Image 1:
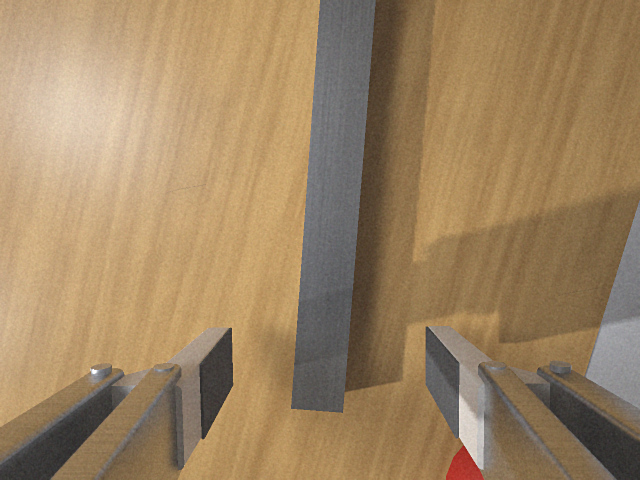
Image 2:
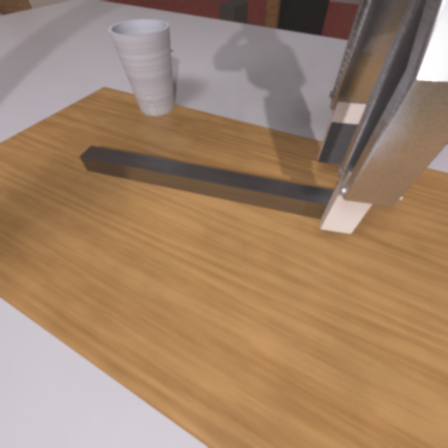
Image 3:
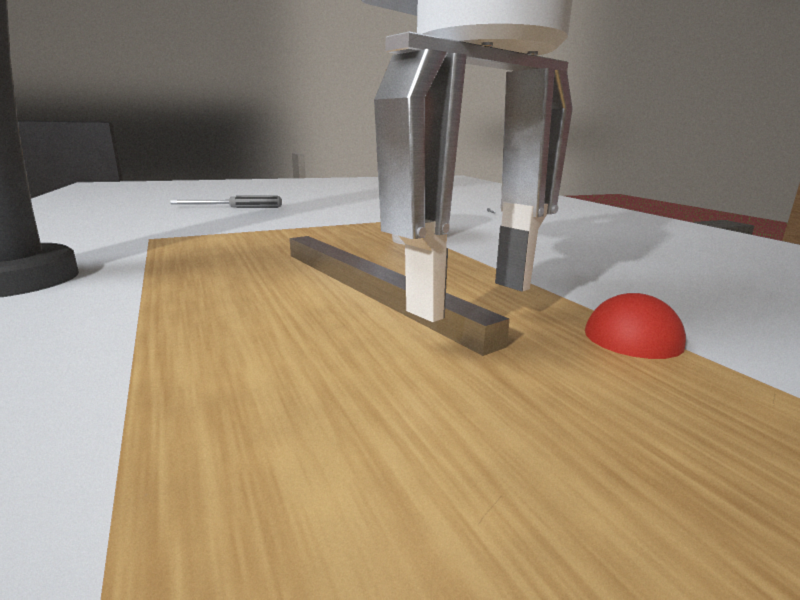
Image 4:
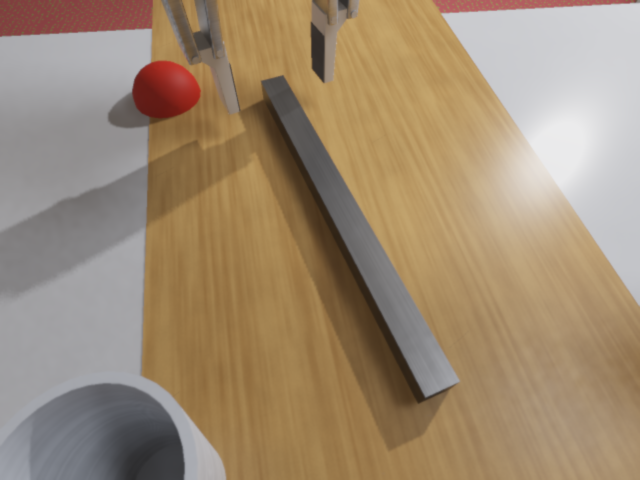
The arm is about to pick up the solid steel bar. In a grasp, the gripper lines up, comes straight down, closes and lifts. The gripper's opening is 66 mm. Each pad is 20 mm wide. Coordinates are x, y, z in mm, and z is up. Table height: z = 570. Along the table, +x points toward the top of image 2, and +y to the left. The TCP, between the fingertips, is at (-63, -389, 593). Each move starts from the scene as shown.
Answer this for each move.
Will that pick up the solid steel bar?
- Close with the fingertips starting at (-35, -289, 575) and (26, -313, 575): No
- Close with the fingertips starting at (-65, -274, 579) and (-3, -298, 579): Yes
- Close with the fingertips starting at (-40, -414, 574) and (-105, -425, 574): No
